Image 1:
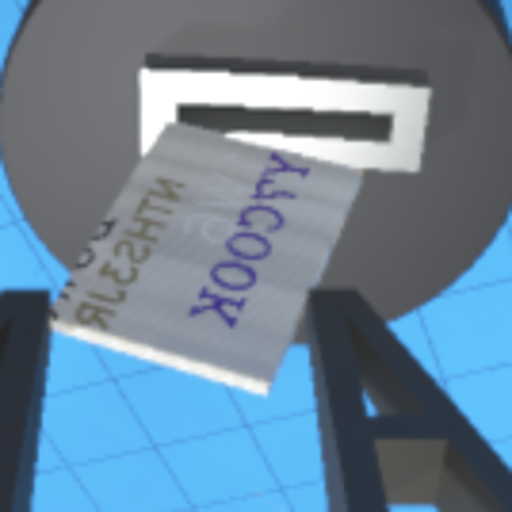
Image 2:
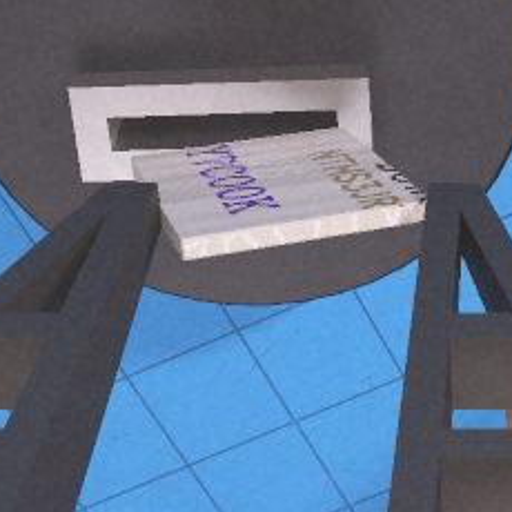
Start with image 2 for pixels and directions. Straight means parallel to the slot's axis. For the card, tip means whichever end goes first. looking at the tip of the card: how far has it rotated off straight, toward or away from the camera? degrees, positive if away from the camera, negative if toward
+15°
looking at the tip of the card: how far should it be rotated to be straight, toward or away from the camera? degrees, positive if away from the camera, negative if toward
-15°
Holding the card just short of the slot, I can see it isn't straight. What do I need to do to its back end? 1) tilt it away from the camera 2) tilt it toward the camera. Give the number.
1
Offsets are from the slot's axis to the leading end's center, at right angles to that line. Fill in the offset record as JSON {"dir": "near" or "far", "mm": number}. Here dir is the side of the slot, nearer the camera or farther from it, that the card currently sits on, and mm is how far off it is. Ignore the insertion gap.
{"dir": "near", "mm": 0.9}
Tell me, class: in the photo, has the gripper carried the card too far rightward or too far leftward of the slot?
It has carried it too far rightward.
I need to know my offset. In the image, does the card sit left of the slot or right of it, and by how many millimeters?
Right of it, 2.1 mm
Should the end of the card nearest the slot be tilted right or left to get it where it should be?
right
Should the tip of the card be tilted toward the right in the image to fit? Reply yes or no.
yes
